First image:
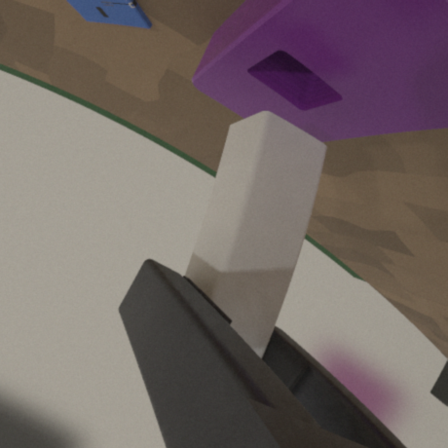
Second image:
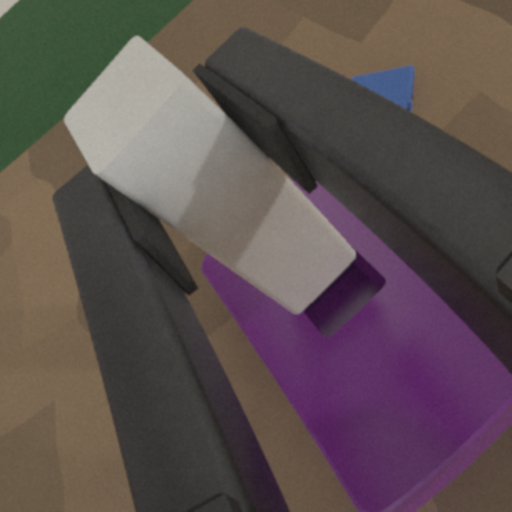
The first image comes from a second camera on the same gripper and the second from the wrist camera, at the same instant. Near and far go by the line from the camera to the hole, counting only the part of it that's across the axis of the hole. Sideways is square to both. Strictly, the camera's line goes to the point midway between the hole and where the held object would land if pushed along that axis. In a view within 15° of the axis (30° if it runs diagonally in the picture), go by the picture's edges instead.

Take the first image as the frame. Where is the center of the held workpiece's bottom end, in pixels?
[277, 135]
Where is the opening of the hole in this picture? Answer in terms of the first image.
[293, 83]
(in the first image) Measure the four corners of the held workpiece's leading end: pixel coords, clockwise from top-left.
[228, 125], [266, 109], [329, 147], [285, 155]
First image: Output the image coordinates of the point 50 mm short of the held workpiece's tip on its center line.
[232, 287]
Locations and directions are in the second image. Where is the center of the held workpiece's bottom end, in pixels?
[305, 259]
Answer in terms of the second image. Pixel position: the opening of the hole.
[335, 286]
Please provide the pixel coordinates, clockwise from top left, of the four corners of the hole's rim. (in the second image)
[285, 290], [342, 237], [388, 281], [326, 340]
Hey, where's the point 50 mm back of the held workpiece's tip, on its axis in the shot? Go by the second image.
[218, 183]
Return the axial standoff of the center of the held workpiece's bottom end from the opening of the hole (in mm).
17.7 mm
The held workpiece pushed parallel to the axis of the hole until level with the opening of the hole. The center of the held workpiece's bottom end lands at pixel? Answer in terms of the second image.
[322, 287]
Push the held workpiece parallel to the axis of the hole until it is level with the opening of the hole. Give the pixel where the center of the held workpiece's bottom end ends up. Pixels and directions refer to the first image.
[295, 90]
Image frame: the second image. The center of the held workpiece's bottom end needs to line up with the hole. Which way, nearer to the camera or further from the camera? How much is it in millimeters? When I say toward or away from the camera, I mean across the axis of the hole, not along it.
Nearer, 2.8 mm
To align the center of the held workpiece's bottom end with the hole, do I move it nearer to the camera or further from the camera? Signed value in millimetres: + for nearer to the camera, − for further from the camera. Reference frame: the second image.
+2.8
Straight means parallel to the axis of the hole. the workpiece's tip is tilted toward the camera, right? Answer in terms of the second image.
no
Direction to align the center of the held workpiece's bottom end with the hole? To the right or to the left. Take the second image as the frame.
Right
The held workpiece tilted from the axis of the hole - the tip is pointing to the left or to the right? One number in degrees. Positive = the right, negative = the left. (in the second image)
+7
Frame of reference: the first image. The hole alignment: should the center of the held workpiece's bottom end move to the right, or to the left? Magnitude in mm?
Left, 1.5 mm
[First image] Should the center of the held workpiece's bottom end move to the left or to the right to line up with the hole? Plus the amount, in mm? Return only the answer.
Left, 1.5 mm
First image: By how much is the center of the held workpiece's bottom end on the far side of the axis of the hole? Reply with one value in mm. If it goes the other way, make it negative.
+4.3
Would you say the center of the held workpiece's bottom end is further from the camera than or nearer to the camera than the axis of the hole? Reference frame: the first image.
Further
